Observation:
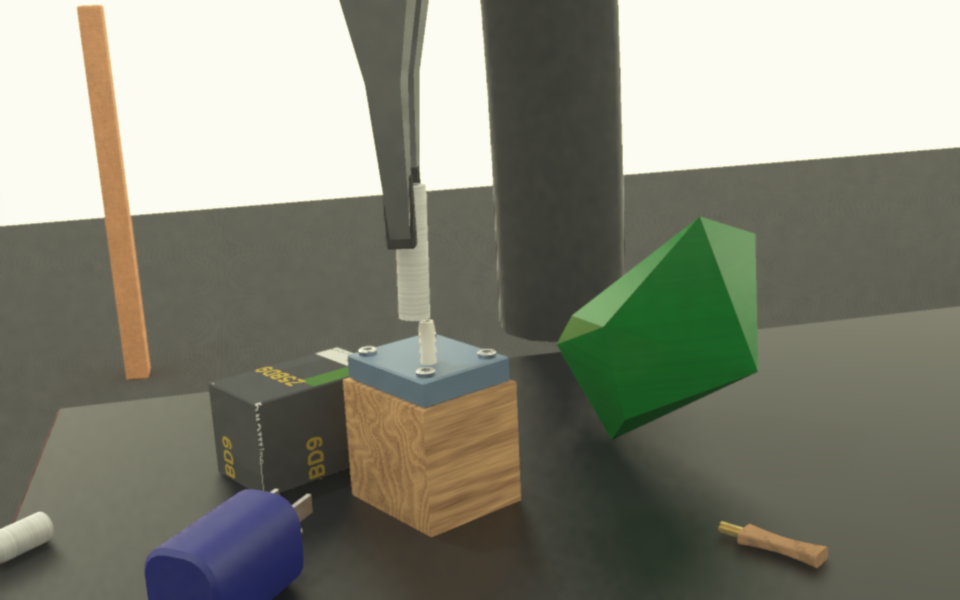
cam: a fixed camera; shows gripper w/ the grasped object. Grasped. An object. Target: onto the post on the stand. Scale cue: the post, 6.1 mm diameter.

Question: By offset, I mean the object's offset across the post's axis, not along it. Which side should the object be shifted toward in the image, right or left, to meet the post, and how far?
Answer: Right, 4.0 mm

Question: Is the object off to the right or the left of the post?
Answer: It's off to the left.

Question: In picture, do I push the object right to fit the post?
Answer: Yes

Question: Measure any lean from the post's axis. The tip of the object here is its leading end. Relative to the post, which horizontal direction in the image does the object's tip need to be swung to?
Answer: Right

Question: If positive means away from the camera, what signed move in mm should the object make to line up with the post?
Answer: +5.4 mm

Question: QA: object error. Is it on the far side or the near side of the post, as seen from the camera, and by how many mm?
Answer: Near side, 5.4 mm
